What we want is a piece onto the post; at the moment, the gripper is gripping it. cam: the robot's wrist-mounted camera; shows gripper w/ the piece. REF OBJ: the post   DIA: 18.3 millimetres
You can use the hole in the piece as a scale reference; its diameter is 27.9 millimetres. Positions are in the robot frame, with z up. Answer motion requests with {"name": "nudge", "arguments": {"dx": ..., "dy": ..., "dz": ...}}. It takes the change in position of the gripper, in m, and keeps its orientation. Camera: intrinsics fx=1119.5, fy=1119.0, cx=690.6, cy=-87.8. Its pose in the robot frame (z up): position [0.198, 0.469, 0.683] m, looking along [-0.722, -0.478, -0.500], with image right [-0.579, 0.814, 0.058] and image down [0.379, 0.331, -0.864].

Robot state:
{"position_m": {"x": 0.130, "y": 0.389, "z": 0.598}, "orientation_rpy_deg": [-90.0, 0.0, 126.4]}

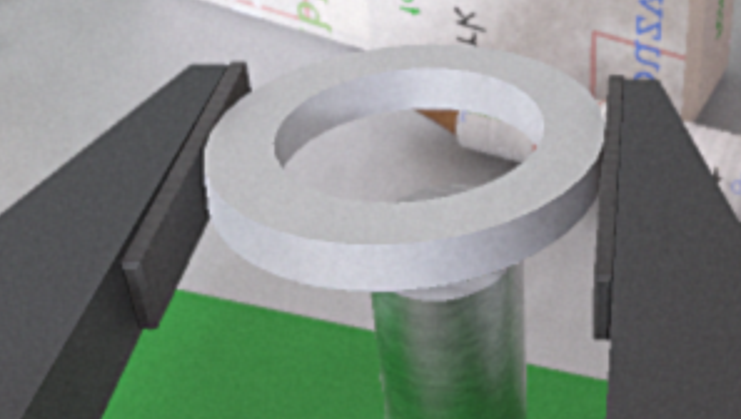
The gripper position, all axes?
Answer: {"x": 0.130, "y": 0.389, "z": 0.598}
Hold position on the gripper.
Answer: {"name": "nudge", "arguments": {"dx": 0.000, "dy": 0.000, "dz": 0.000}}
